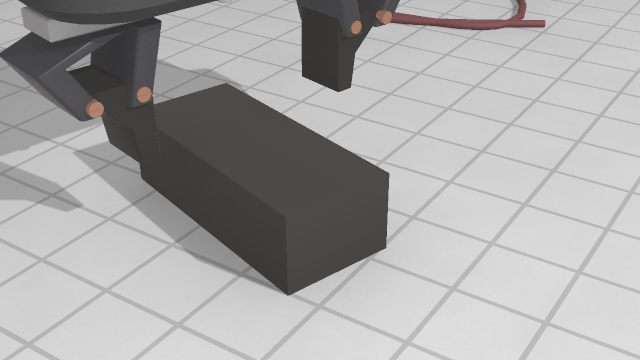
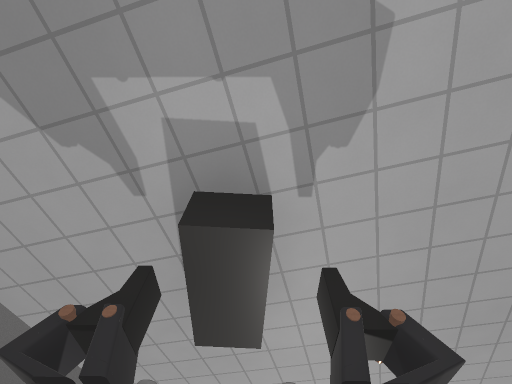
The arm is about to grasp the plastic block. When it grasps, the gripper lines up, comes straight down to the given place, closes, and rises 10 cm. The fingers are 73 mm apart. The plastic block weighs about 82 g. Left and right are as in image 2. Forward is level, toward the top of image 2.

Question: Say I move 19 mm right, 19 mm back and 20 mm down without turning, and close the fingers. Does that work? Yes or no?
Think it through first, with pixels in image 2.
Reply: Open fingertips: (210, 276) and (341, 277)
Their height above the table: 9 mm
Way in: a finger hits the plastic block at (195, 315).
Answer: No

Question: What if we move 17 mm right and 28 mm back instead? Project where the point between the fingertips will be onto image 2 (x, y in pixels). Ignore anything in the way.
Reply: (272, 319)

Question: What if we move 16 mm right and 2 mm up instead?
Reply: (274, 286)
